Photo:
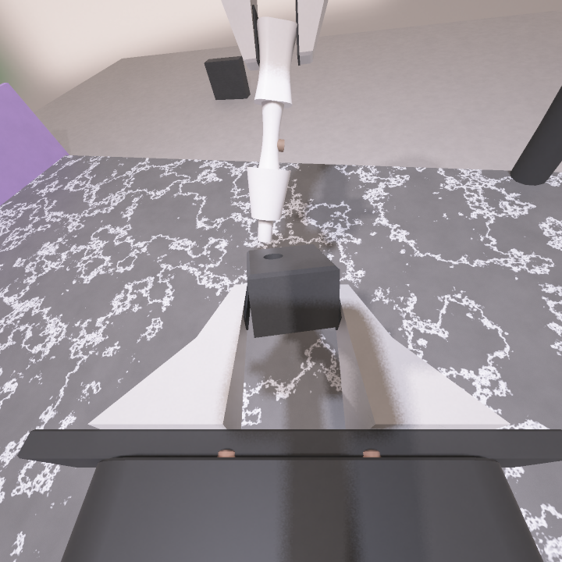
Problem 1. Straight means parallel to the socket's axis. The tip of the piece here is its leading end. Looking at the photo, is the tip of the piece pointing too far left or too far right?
It's pointing too far left.
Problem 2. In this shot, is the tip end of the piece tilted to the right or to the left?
It's tilted to the left.
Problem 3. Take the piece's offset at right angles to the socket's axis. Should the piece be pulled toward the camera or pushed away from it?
pulled
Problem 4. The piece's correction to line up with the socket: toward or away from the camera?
Toward
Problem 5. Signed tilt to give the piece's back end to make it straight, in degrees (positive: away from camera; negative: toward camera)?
+1.9°
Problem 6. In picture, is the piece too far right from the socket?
No
